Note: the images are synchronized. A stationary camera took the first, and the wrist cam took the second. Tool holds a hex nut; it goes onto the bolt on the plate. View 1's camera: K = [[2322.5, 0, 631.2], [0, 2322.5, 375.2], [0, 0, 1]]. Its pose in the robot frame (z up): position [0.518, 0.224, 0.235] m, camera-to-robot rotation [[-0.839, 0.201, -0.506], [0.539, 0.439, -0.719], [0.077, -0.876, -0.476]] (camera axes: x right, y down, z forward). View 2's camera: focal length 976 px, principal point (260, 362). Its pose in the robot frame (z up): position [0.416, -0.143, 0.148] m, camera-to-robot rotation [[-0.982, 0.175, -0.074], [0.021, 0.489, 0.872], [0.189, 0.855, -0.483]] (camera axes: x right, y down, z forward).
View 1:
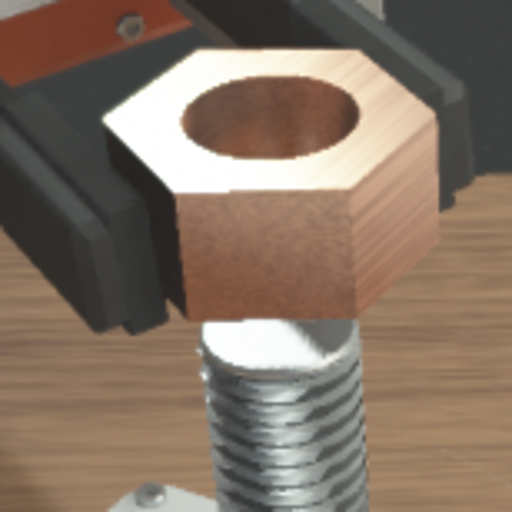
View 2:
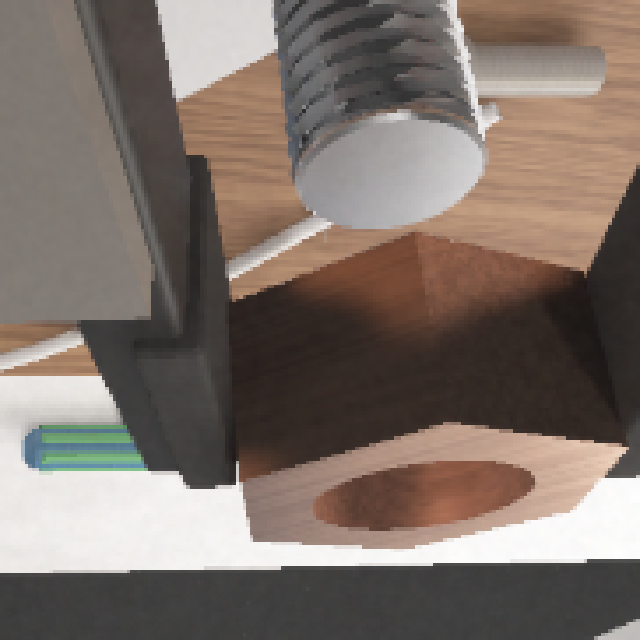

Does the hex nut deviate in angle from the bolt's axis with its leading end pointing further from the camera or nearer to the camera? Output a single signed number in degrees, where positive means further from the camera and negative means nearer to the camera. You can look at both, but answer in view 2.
0

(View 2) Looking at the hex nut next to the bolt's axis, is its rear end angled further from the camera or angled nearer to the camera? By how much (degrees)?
0°

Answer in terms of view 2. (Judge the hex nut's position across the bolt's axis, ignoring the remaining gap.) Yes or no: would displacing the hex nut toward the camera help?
Yes

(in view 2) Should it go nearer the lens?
Yes

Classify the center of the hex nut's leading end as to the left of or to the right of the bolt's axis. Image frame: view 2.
left

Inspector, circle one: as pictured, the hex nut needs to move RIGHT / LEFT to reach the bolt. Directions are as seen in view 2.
Right
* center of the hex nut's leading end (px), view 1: (280, 245)
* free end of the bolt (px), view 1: (279, 327)
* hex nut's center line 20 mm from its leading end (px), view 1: (270, 119)
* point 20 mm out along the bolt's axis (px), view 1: (269, 209)
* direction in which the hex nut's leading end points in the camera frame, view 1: [-0.02, 0.82, 0.58]
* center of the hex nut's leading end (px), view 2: (395, 332)
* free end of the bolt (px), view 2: (391, 178)
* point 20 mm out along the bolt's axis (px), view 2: (416, 326)
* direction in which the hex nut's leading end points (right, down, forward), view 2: [-0.08, -0.90, 0.43]
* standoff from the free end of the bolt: 17.6 mm
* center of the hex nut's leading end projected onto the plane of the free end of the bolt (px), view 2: (375, 207)
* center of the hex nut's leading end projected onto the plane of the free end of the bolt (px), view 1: (288, 349)
